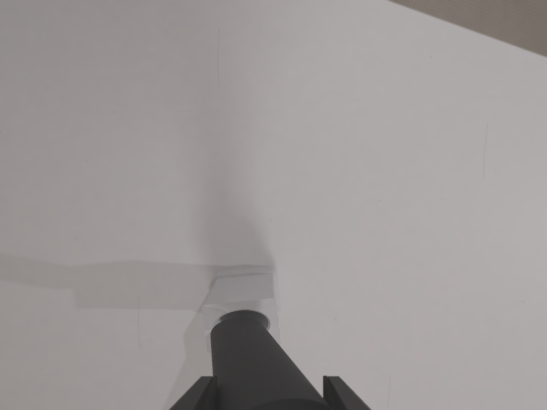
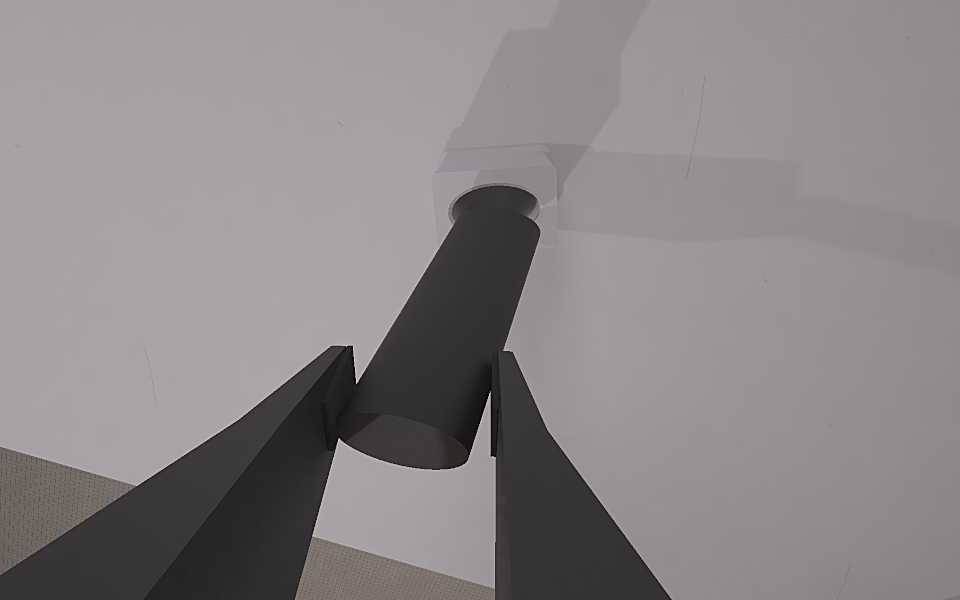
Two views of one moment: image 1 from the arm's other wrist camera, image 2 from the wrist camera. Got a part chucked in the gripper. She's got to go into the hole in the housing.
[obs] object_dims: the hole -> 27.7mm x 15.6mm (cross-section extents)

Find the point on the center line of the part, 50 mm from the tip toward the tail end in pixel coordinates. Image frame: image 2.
(448, 334)

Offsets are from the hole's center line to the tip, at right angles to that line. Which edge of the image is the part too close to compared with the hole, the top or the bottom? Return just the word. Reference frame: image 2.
bottom

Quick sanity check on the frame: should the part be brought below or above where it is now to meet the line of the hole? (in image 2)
Above

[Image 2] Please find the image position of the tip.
(497, 228)

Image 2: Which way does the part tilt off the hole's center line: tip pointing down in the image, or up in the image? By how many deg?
Up, 13.9°

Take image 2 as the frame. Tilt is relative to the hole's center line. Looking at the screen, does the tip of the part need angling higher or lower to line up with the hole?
Lower

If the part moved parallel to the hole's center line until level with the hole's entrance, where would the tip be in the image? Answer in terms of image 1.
(240, 320)

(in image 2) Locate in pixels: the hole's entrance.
(495, 211)

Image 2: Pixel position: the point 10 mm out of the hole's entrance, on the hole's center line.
(495, 218)

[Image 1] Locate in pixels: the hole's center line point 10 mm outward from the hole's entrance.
(239, 336)

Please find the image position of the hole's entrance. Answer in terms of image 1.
(241, 325)

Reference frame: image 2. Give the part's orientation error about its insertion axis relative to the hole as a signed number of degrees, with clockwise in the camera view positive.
5.6°

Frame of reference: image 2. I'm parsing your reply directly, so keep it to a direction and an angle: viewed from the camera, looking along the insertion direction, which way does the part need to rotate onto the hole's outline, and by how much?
counterclockwise 5.6°

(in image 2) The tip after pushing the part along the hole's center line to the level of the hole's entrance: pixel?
(497, 220)

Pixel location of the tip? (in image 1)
(237, 332)

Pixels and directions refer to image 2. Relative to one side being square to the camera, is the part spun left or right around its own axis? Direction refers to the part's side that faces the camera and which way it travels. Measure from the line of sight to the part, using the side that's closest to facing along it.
Left

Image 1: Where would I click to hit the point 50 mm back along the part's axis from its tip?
(256, 374)
